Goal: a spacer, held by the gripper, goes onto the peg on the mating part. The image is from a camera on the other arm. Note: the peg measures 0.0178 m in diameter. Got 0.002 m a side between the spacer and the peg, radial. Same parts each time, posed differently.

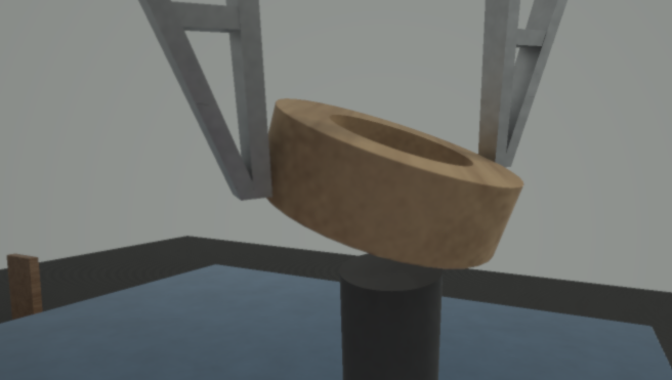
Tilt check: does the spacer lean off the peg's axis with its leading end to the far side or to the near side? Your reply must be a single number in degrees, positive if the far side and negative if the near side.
2
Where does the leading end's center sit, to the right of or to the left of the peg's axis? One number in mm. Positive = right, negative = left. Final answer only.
-2.0
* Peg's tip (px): [391, 269]
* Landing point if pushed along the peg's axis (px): [378, 282]
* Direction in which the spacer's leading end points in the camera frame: [-0.30, 0.90, 0.32]

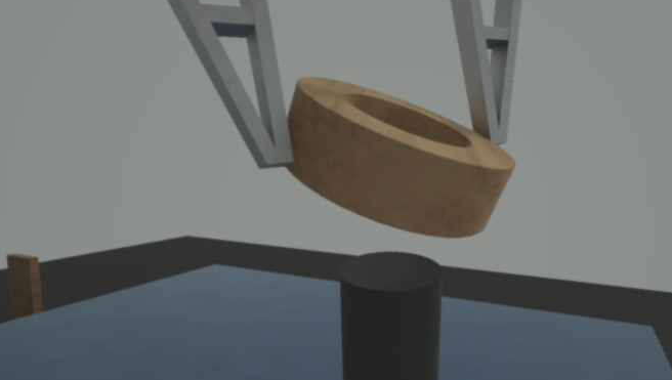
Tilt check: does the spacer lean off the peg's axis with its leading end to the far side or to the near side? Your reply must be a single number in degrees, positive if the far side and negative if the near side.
7
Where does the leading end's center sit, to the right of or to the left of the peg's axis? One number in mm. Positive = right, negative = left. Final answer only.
-1.1
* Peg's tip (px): [391, 269]
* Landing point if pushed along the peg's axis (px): [385, 261]
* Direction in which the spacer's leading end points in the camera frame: [-0.34, 0.86, 0.39]

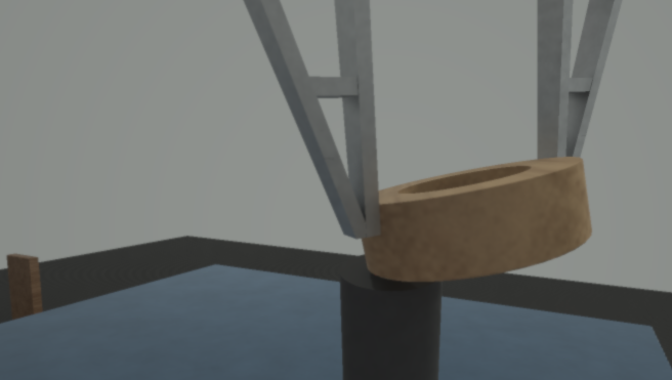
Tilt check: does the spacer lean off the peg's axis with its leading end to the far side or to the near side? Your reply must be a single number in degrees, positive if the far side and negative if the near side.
-7
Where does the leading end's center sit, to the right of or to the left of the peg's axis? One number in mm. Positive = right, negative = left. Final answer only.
14.0
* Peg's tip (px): [391, 269]
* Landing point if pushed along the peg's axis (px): [472, 270]
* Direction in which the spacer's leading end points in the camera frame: [0.20, 0.97, 0.17]

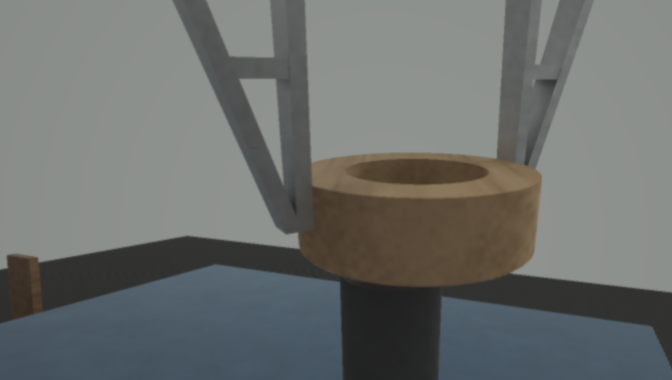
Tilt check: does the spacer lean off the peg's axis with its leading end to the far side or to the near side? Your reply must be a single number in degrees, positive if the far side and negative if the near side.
0
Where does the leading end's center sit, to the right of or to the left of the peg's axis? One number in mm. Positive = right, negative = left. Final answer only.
3.9
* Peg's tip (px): [391, 269]
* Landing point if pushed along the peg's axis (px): [414, 277]
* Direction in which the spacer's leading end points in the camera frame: [0.00, 0.95, 0.30]

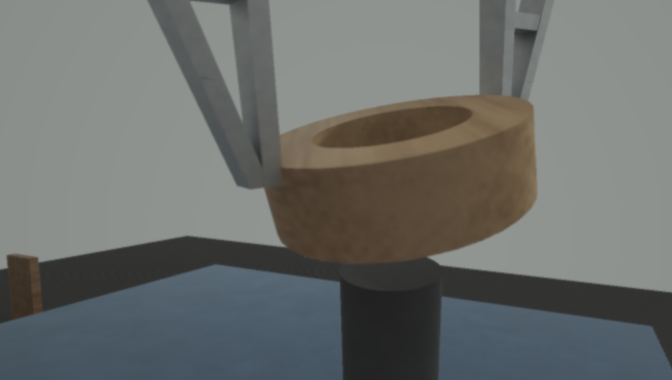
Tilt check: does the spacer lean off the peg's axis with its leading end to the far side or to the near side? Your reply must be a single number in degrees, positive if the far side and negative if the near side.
6
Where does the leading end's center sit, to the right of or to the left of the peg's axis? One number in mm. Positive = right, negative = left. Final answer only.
1.9
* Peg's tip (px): [391, 269]
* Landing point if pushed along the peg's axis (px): [402, 292]
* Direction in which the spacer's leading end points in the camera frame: [0.17, 0.90, 0.39]

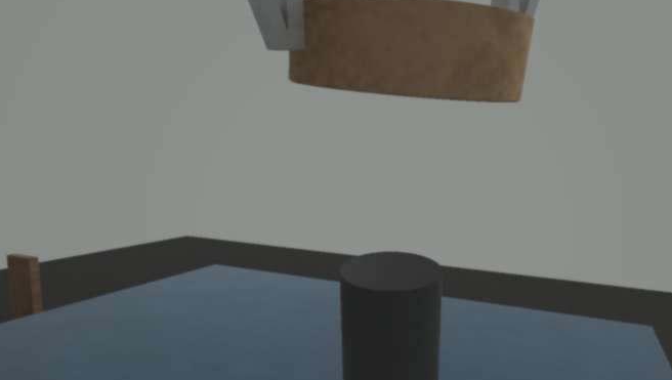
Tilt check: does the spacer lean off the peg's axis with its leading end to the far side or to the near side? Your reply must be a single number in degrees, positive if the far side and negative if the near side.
2
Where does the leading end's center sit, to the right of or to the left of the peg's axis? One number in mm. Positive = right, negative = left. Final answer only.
2.0
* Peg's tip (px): [391, 269]
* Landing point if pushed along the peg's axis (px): [402, 260]
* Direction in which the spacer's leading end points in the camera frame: [-0.08, 0.94, 0.33]

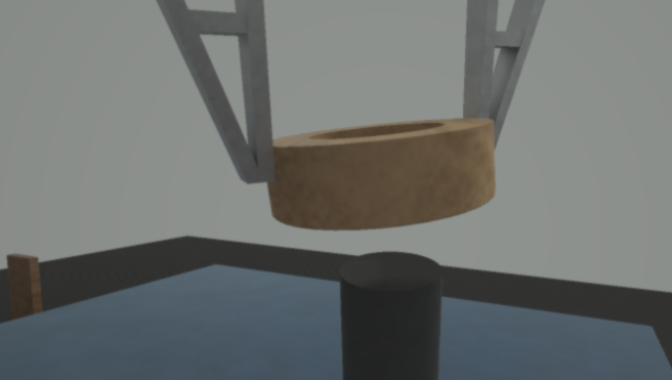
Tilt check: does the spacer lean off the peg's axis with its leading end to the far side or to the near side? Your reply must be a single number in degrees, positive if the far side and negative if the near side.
-2
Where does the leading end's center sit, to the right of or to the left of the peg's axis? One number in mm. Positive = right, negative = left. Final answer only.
-1.3
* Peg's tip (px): [391, 269]
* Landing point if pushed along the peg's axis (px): [383, 266]
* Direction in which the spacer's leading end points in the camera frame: [0.10, 0.96, 0.28]

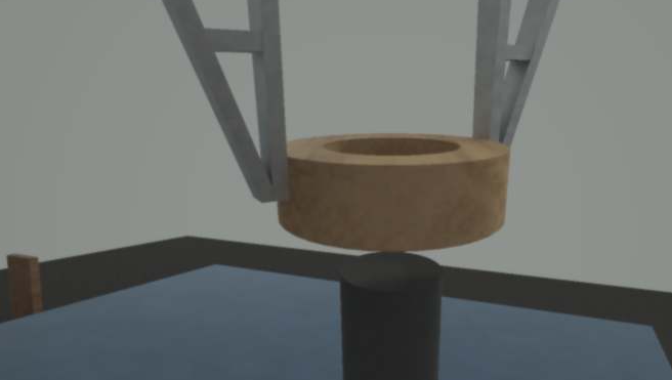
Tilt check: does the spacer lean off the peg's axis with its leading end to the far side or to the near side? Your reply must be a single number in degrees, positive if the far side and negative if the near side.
0
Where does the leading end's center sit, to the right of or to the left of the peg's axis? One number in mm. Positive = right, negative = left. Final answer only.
0.0
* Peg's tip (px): [391, 269]
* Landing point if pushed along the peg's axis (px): [391, 269]
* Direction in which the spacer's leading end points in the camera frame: [0.00, 0.95, 0.30]
